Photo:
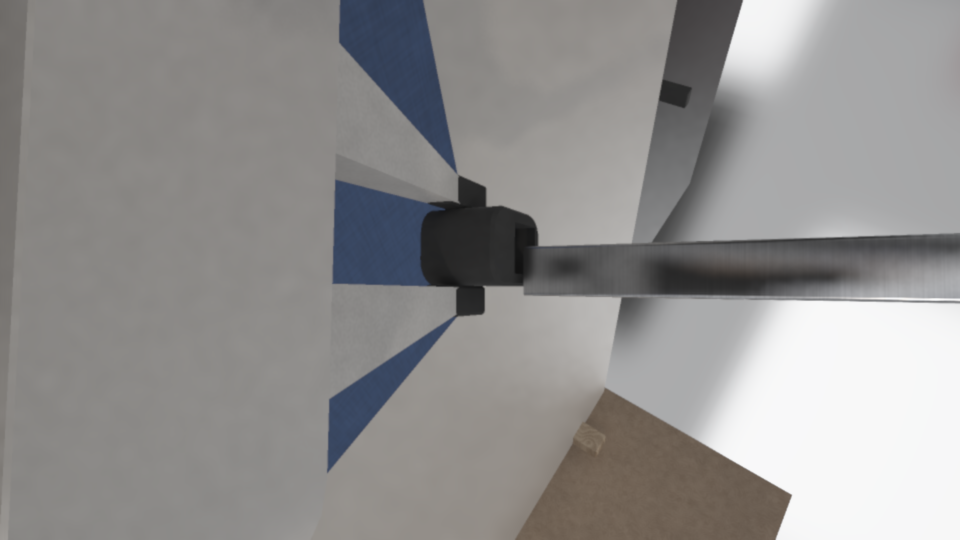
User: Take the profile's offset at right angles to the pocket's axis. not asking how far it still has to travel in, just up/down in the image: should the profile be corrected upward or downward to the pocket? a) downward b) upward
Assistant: b
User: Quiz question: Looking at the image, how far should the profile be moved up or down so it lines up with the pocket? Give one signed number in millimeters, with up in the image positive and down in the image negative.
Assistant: +7.1 mm
